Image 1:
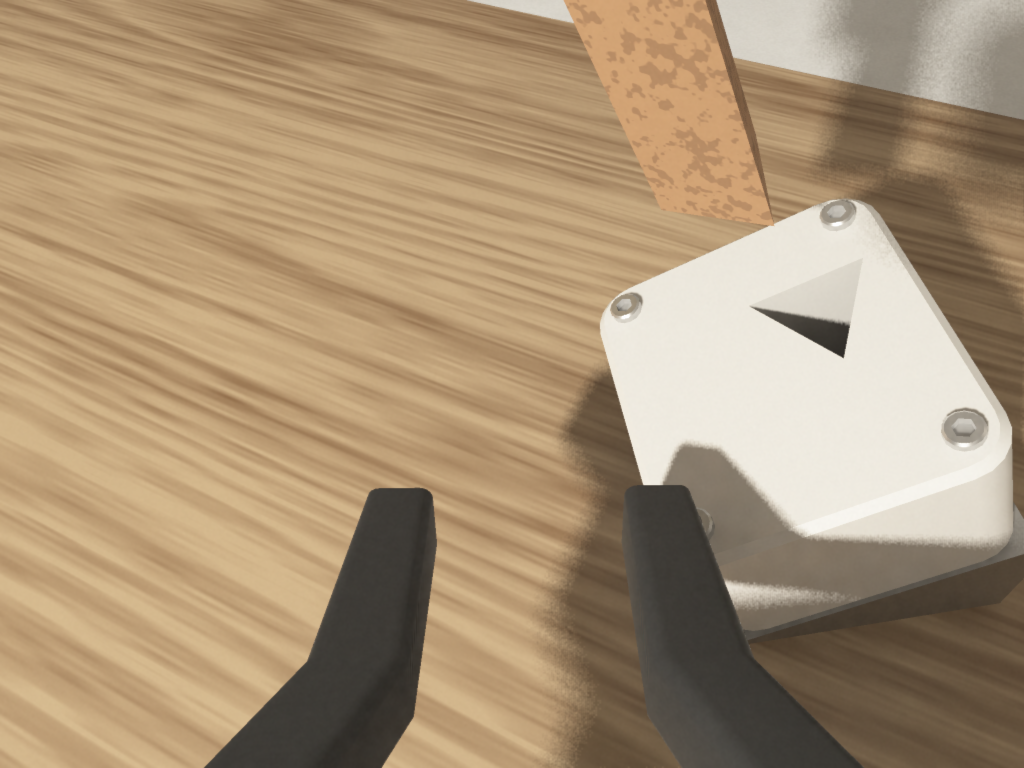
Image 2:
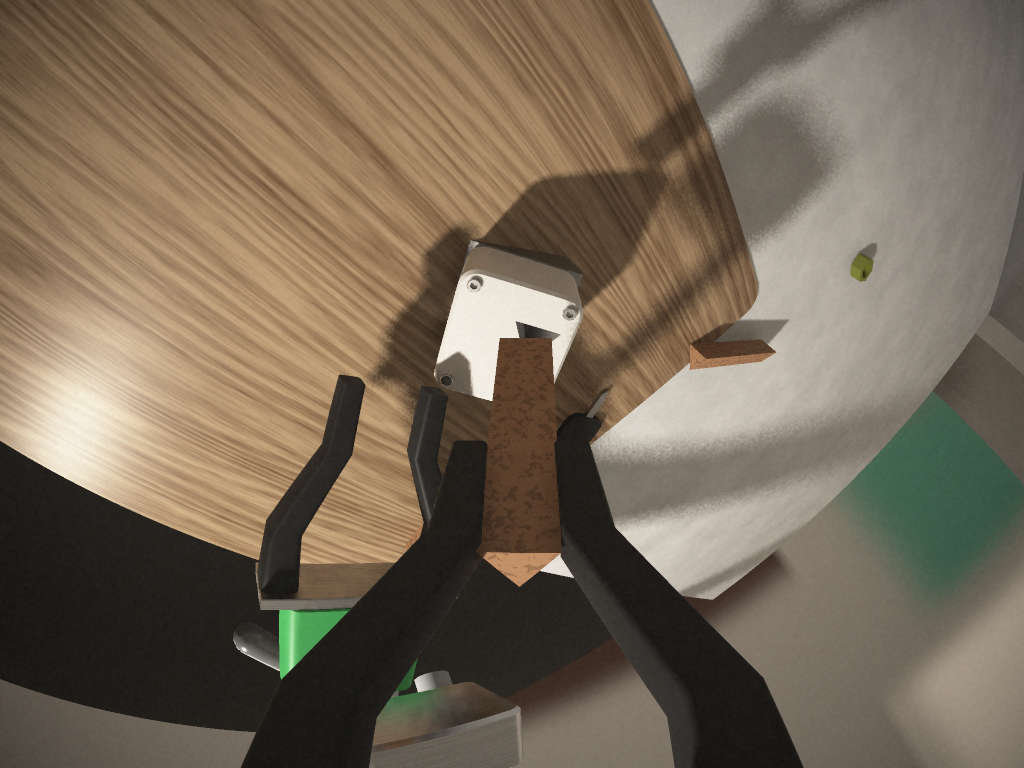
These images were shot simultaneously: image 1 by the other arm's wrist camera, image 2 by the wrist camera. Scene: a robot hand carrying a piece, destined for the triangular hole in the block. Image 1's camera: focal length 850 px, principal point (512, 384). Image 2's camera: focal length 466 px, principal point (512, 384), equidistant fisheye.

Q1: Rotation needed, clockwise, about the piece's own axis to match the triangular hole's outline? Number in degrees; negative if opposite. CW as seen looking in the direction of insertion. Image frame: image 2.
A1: 19
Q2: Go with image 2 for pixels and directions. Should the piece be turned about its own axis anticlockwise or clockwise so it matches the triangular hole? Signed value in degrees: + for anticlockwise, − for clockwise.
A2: -19
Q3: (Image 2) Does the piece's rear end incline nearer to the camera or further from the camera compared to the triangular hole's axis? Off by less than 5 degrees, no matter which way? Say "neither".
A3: neither
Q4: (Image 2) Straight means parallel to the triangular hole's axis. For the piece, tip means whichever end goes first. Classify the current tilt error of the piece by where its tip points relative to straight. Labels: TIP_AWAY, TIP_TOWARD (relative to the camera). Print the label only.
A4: TIP_TOWARD
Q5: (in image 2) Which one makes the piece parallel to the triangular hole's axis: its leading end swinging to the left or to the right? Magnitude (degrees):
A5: Left, 1 degree
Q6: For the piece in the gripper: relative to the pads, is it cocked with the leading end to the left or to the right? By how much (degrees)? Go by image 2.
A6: Right, 2 degrees
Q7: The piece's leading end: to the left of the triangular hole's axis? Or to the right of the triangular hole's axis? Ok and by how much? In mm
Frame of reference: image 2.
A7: Left, 2.8 mm
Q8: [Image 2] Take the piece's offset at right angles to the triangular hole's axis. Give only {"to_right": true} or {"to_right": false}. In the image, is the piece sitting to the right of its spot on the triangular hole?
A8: {"to_right": false}
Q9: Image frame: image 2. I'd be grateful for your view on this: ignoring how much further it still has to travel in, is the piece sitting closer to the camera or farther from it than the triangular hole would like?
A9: closer
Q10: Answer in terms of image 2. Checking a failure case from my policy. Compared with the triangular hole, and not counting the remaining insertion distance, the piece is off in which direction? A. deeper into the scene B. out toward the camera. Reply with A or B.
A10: B
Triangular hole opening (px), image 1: (817, 306)
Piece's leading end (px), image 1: (729, 189)
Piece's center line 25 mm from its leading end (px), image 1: (676, 42)
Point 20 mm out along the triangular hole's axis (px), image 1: (789, 214)
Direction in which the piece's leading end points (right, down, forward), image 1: [0.43, 0.46, 0.78]
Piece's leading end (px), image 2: (525, 350)
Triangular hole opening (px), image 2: (533, 339)
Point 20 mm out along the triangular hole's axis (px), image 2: (534, 368)
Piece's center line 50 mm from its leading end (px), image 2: (522, 470)
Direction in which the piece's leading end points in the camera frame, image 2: [0.04, -0.61, 0.79]
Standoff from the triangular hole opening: 22.1 mm
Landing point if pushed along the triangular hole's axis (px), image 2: (525, 319)
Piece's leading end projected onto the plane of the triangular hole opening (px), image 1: (766, 289)
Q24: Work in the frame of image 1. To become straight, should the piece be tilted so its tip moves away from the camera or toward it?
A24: It should be tilted so its tip moves toward the camera.
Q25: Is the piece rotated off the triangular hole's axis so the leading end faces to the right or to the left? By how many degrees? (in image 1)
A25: Left, 1 degree
